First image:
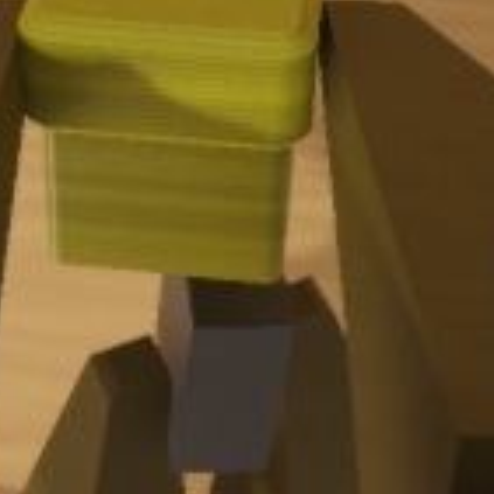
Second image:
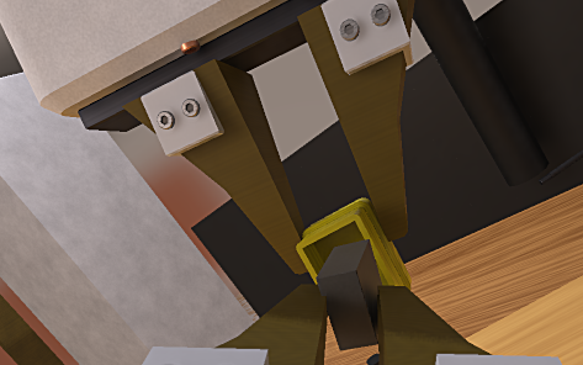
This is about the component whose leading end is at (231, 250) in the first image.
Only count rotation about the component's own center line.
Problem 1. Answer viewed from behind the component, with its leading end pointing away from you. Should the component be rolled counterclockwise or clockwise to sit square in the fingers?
clockwise
